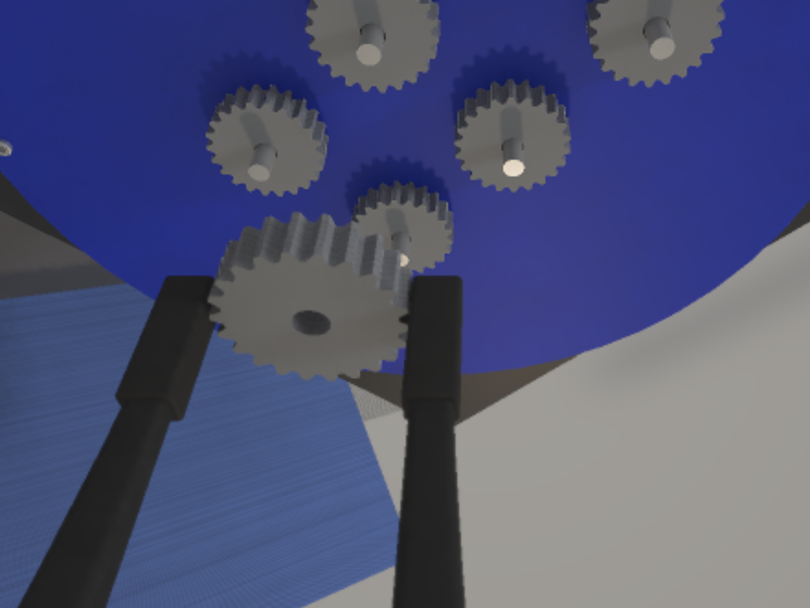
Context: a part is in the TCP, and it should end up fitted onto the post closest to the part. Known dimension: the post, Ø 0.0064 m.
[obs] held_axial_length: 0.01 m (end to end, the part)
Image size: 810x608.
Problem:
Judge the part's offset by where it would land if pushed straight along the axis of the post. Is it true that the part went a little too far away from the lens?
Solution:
Yes

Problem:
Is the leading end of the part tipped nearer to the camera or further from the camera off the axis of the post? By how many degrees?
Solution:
0 degrees

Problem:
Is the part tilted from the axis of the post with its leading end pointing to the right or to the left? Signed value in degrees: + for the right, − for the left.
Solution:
0
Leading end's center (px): [319, 283]
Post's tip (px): [368, 54]
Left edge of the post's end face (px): [356, 51]
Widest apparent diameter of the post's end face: 25 px
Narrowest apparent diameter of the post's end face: 21 px
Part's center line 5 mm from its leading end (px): [315, 303]
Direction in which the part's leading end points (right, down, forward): [0.00, -0.73, 0.68]
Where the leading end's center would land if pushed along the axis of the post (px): [364, 60]
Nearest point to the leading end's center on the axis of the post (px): [324, 277]
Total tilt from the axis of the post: 0 degrees
